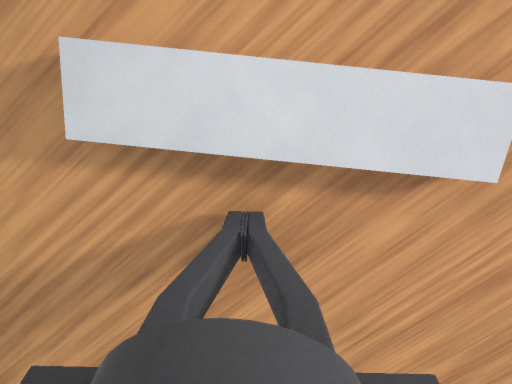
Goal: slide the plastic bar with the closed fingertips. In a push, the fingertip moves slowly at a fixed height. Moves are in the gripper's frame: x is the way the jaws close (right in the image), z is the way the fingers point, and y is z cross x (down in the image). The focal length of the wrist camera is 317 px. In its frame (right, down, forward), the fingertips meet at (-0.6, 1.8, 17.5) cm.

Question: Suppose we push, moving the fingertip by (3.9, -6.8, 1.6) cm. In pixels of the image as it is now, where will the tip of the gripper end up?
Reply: (323, 92)

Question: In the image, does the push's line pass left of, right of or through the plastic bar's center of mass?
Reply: Right of it

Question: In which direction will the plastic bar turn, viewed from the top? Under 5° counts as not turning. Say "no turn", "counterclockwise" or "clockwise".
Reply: counterclockwise
